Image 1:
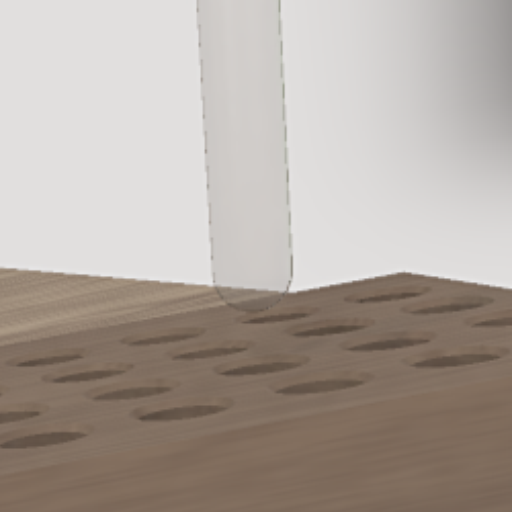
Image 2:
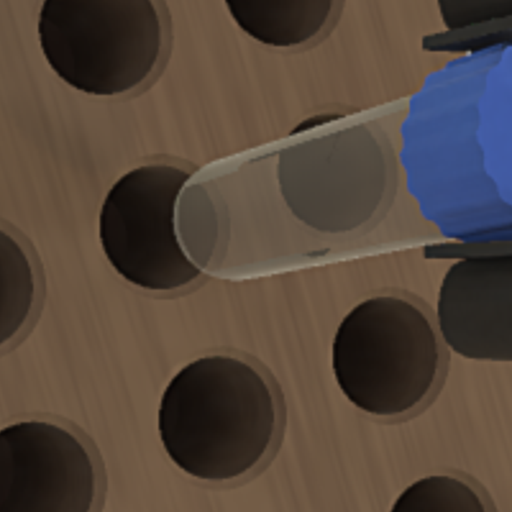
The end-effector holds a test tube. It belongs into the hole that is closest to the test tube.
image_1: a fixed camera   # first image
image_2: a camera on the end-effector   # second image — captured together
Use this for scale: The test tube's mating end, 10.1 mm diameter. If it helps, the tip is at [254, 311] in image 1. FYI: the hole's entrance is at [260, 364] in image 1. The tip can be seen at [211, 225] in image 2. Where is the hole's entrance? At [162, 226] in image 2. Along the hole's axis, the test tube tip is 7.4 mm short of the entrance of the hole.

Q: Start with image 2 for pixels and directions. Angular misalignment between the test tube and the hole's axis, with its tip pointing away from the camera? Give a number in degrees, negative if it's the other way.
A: -0.6
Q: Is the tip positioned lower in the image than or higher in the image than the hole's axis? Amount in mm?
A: Lower, 0.5 mm
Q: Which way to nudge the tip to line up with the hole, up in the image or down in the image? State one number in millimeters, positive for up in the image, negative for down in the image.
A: 0.5
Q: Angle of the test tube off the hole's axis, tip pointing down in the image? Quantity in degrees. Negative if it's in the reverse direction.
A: 2.5
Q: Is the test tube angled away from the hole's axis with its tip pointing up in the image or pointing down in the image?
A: Down
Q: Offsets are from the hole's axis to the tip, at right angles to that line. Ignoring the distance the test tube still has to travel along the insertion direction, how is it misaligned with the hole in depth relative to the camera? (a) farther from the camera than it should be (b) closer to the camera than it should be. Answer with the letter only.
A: a
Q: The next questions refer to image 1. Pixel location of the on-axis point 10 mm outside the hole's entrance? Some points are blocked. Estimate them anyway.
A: [253, 288]
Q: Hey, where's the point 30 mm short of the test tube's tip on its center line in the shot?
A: [241, 73]
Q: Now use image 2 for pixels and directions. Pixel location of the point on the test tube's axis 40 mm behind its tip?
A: [439, 165]
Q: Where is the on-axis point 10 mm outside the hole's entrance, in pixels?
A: [205, 220]
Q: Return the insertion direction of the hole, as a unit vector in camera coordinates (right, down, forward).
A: [-0.48, 0.03, 0.88]
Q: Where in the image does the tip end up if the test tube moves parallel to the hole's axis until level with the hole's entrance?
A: [180, 229]
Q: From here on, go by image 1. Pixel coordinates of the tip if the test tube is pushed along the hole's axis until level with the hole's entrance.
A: [260, 367]
